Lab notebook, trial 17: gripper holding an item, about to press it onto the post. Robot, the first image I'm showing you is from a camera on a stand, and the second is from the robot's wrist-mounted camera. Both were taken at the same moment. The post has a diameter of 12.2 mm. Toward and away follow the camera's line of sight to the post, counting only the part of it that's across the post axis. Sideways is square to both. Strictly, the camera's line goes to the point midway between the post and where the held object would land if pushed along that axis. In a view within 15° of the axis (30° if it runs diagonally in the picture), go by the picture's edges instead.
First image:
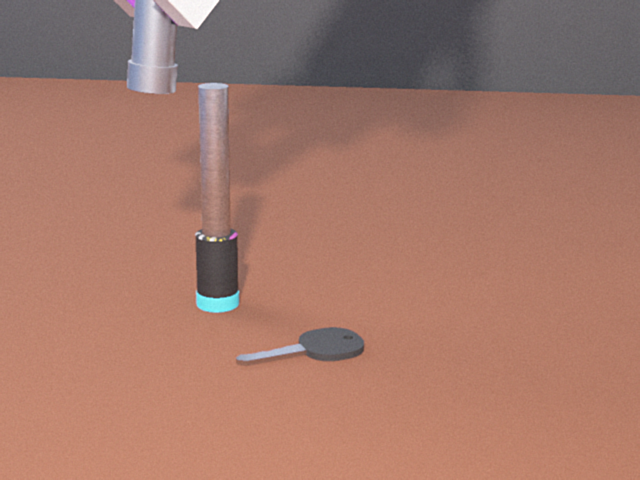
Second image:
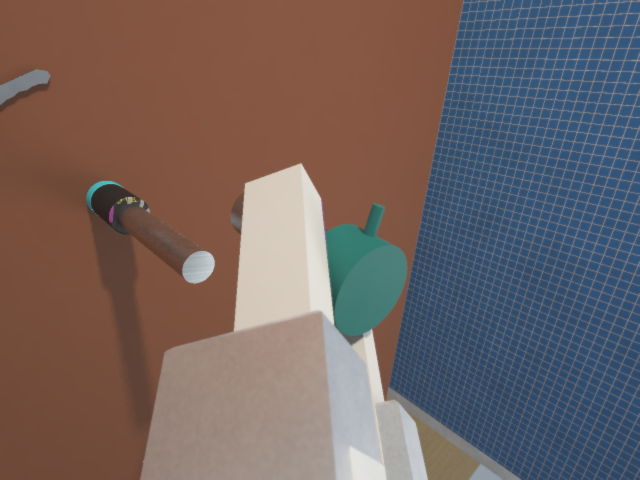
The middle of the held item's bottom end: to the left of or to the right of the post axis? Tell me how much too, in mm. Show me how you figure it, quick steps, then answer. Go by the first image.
Leading end at [151, 89], post at [213, 86]
Gap along the axis ≈ 1.6 mm
Pushed straight on, it lands at [151, 93]
Its miss has a component of 62.1 px to the left
Scale that way ≈ 2.52 px/mm
Offset = 62.1 / 2.52 = 24.6 mm
Final answer: 24.6 mm left
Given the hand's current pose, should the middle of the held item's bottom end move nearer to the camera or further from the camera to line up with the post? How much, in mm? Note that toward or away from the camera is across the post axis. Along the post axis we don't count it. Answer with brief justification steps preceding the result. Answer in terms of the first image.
The first image: leading end at [151, 89], post at [213, 86]
The second image: leading end at [253, 212], post at [198, 267]
Let g be the gap along the axis, d the offset away from the first image's camera, and s the offset to the right in the first image
s ≈ -24.6 mm
In the first image it looks -1.1 mm out along the axis: 0.98 g + 0.2 d + 0.01 s = -1.1
In the second image it looks 2.6 mm out along the axis: 0.6 g + 0.68 d - 0.42 s = 2.6
Solving: g = 1.8 mm, d = -12.9 mm
Final answer: 12.9 mm further
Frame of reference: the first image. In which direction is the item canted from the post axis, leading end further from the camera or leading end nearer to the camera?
nearer
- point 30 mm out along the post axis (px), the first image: [211, 11]
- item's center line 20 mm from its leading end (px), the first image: [154, 38]
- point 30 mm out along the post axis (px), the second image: [248, 303]
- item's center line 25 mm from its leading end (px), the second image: [292, 237]
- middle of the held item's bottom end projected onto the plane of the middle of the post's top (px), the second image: [251, 210]
